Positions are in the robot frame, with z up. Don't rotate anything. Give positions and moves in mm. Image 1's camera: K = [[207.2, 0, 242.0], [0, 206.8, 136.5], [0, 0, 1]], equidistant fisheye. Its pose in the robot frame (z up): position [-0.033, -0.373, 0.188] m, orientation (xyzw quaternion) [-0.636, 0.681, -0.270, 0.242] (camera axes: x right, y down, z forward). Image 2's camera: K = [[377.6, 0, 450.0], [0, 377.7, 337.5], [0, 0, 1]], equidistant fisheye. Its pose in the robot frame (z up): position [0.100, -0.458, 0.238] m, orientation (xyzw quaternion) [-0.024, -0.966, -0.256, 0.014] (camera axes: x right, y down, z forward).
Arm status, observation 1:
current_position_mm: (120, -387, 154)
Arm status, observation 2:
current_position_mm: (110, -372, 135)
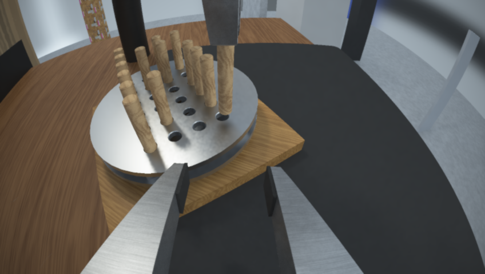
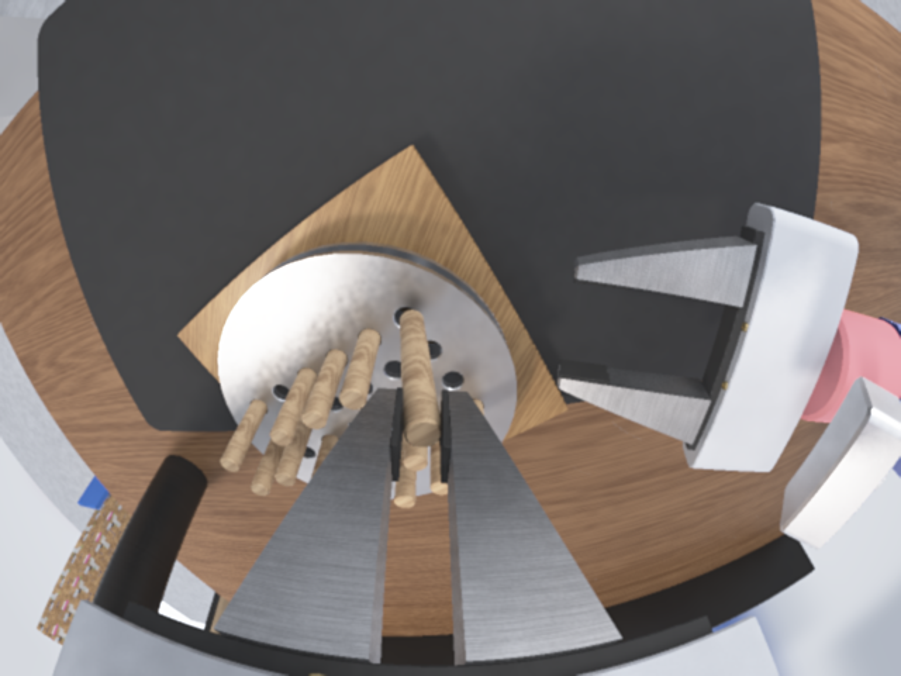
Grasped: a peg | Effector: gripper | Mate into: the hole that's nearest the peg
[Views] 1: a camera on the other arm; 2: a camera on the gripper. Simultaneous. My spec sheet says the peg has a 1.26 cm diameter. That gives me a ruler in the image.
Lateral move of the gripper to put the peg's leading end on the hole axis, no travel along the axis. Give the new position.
(114, -369, 135)
